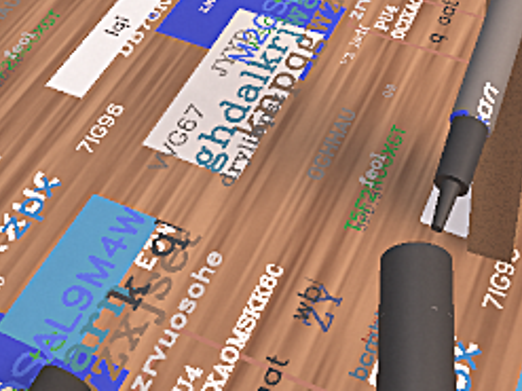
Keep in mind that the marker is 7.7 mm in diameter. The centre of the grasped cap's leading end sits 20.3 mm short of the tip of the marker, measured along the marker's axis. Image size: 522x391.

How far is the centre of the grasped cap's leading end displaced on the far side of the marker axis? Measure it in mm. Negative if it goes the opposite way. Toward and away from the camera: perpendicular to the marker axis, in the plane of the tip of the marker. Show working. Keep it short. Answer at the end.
Leading end at (416, 258), marker at (436, 228)
Gap along the axis ≈ 20.3 mm
Pushed straight on, it lands at (455, 143)
Its miss has a component of 85.8 px toward the camera
Scale that way ≈ 3.05 px/mm
Offset = 85.8 / 3.05 = 28.1 mm
So: -28.1
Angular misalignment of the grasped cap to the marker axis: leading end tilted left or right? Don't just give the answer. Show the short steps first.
Leading end at (416, 258)
10 mm back along its center line: (416, 329)
If it were straight, that would be at (393, 325)
The difference has a component of 22.7 px right
At about 7.38 px/mm, that's 22.7 / 7.38 = 3.1 mm
Its rear end leans asin(3.1 / 10) = 18° that way, so its leading end points left
So: Left
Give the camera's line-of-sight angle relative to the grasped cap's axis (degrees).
64°
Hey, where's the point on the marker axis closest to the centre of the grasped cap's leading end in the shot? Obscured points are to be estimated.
(400, 337)
